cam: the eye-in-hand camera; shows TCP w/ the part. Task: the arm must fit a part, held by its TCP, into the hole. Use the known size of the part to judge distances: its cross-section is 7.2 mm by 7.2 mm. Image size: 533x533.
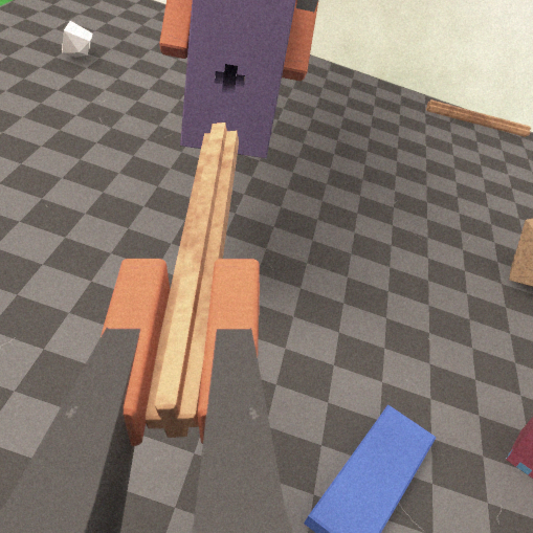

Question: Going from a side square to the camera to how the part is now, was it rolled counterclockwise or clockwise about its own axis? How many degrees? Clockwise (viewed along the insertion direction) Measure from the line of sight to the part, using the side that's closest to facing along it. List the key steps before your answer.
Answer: Across its tip, its midline runs from (205, 138) to (238, 135)
Square to the camera, that would run from (205, 133) to (237, 140)
So it's rolled about 19° counterclockwise
Answer: Counterclockwise, 19°
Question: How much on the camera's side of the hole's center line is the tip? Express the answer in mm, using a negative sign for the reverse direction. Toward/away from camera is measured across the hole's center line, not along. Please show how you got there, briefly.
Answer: Tip at (221, 137), hole at (229, 79)
Gap along the axis ≈ 26.3 mm
Pushed straight in, it lands at (228, 86)
Its miss has a component of 6.8 px farther from the camera
Scale that way ≈ 3.84 px/mm
Offset = 6.8 / 3.84 = 1.8 mm
Answer: -1.8
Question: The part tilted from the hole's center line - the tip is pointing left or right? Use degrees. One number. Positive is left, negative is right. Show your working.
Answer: Tip at (221, 137)
50 mm back along its center line: (194, 292)
If it were straight, that would be at (202, 287)
The difference has a component of 7.8 px left
At about 6.21 px/mm, that's 7.8 / 6.21 = 1.3 mm
Its back end leans asin(1.3 / 50) = 1° that way, so its tip points right
Answer: -1
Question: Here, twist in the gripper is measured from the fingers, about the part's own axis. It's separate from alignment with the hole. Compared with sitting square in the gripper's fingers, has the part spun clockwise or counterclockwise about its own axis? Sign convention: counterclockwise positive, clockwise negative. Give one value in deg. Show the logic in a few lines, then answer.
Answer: Across its tip, its midline runs from (205, 138) to (238, 135)
Square in the fingers, that would run from (205, 136) to (238, 137)
So it's rolled about 7° counterclockwise
Answer: +7
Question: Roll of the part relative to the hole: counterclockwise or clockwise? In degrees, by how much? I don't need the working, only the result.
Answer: Counterclockwise, 16°
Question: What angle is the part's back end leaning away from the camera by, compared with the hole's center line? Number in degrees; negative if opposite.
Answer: +2
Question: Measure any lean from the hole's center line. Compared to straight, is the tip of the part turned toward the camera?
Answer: Yes
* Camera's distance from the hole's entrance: 16.7 cm
